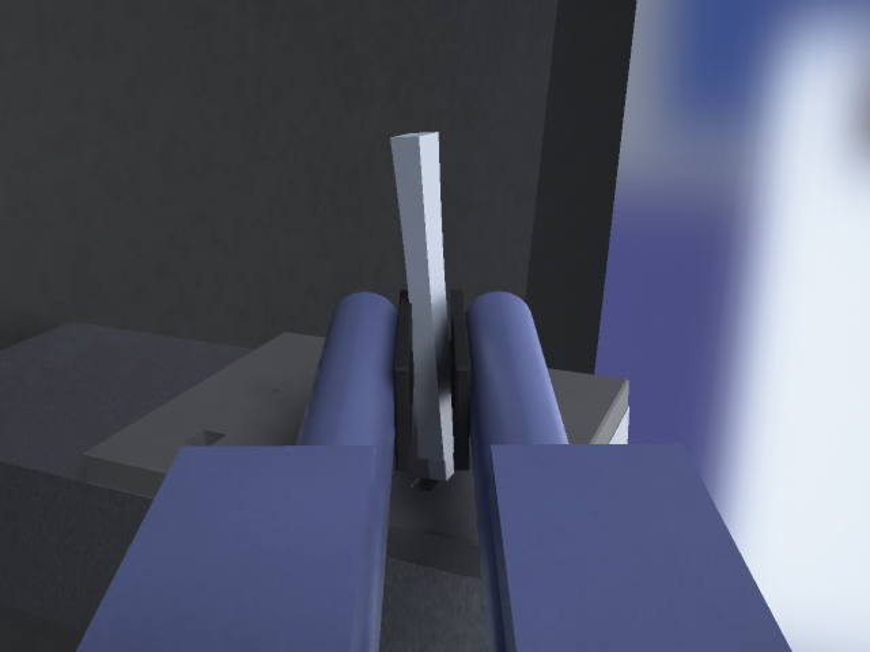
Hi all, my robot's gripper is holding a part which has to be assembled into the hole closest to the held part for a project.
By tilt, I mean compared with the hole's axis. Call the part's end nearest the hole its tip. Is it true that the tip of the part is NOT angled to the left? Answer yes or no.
yes

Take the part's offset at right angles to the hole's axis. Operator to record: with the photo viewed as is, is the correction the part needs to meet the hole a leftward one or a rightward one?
Leftward

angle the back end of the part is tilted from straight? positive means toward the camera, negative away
-4°

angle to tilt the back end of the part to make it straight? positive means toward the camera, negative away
+4°

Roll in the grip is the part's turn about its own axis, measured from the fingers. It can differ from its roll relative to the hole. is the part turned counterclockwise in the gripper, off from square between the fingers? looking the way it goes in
no

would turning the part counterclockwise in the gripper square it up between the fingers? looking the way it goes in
yes

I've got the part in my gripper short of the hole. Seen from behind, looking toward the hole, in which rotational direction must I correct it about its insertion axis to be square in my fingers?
Counter-clockwise

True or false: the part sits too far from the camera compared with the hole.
False

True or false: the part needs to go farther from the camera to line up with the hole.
True
